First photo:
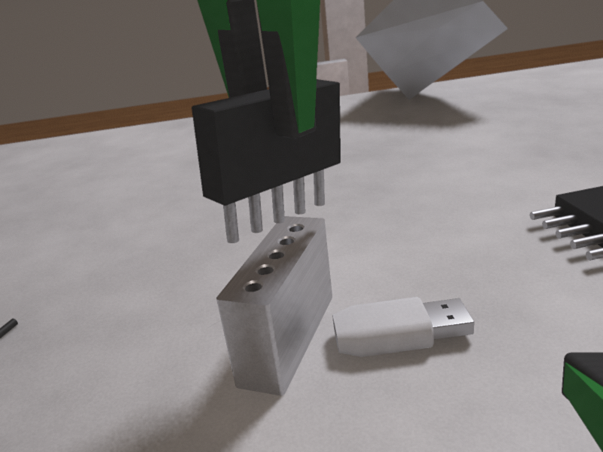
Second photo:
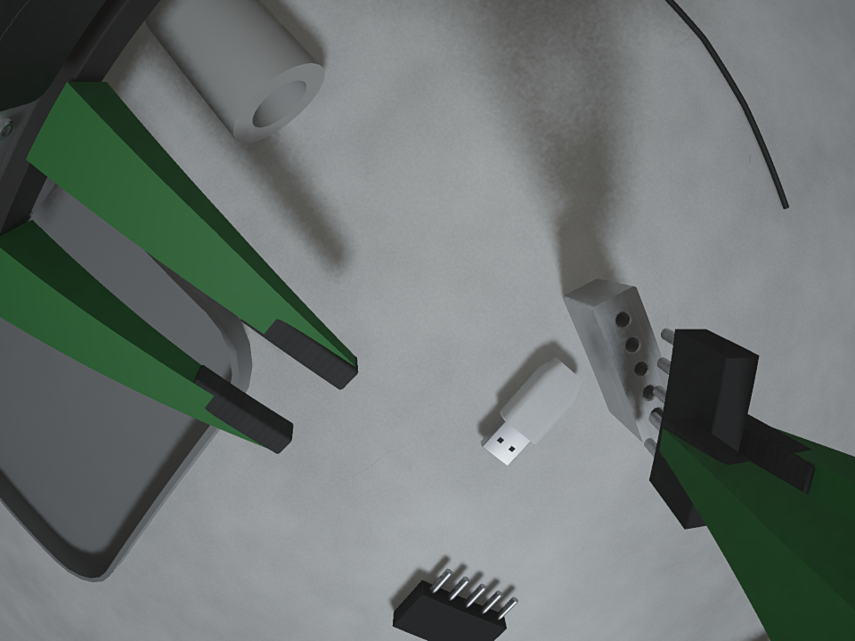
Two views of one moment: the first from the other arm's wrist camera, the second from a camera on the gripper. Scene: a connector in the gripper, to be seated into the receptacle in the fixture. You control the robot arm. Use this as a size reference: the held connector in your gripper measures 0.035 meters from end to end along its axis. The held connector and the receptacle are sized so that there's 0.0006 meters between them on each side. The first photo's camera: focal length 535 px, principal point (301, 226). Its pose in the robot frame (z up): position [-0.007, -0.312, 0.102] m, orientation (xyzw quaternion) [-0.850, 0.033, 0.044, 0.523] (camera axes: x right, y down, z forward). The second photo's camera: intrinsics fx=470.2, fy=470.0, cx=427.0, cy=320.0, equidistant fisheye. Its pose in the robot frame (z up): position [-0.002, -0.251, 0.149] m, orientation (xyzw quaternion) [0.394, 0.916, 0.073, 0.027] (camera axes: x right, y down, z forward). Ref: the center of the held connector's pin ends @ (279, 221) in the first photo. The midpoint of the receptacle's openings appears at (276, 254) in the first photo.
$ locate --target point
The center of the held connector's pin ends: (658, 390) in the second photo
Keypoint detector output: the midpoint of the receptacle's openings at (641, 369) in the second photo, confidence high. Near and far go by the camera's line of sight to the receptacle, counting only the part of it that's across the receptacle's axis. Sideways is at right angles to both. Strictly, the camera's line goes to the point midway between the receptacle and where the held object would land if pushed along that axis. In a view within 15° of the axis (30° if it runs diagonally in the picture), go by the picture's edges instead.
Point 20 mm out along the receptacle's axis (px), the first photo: (266, 188)
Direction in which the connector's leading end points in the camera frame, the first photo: [0.04, 0.90, 0.42]
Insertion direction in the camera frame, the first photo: [0.11, 0.89, 0.45]
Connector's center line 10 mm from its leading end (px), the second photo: (674, 404)
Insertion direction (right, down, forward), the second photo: [-0.01, -0.16, 0.99]
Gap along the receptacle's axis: 8.2 mm
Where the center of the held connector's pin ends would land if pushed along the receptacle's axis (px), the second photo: (645, 382)
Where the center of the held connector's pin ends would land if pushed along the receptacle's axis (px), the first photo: (283, 246)
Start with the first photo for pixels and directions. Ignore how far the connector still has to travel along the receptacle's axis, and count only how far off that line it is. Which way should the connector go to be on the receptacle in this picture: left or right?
left
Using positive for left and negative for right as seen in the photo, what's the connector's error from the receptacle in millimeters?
-2.2 mm
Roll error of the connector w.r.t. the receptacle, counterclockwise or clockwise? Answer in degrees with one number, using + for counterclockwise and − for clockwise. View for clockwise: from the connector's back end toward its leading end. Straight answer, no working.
-27
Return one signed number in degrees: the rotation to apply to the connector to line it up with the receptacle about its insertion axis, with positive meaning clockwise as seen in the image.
-27
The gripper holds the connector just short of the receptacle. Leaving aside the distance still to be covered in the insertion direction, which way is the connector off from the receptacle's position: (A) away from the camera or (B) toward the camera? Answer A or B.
A
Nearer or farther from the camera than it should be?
farther
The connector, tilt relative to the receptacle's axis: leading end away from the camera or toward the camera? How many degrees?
1° toward
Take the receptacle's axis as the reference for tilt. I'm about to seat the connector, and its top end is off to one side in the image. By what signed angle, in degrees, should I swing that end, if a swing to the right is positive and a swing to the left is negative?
-4°
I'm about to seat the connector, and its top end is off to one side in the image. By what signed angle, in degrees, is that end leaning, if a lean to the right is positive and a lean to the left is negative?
4°
